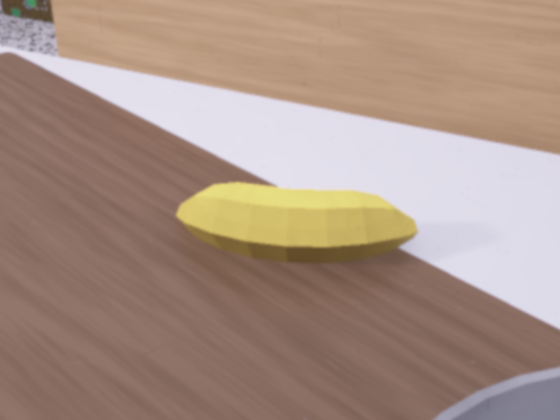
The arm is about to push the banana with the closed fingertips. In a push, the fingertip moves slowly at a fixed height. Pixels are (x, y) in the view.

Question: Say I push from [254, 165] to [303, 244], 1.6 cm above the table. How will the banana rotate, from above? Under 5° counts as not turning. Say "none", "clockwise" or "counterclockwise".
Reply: counterclockwise
